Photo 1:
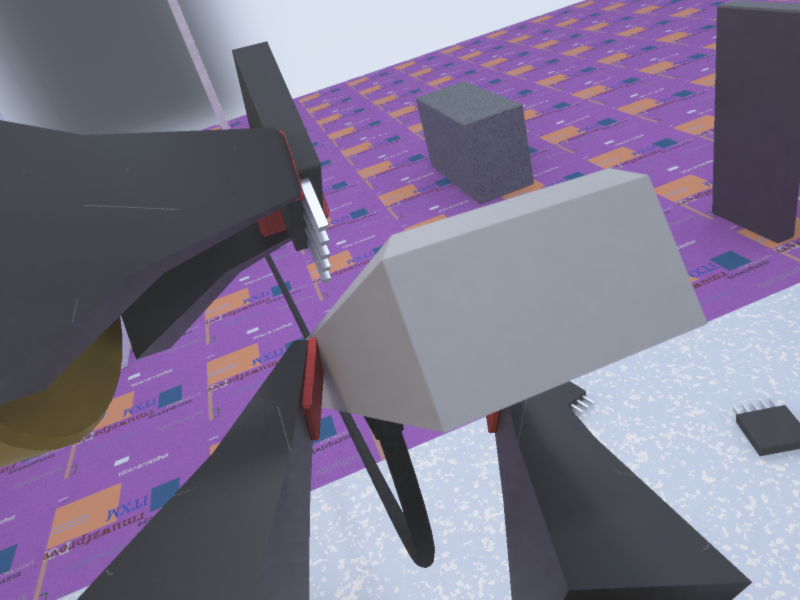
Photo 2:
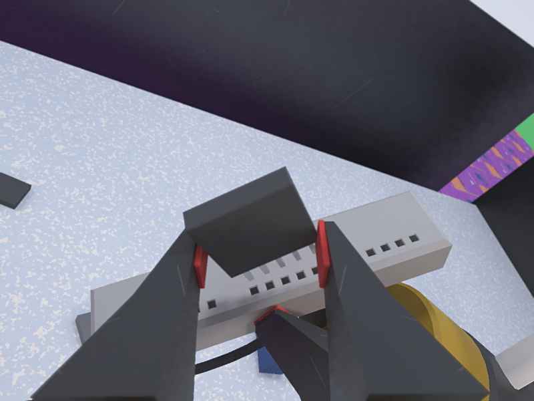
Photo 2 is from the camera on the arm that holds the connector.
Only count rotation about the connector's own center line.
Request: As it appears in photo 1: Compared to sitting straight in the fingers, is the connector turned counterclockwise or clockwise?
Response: Clockwise
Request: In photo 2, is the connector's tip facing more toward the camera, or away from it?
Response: Away
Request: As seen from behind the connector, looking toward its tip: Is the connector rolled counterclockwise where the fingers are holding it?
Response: Yes
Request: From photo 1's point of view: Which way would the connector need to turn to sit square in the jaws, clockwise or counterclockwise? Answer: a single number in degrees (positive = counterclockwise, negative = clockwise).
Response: 14.8
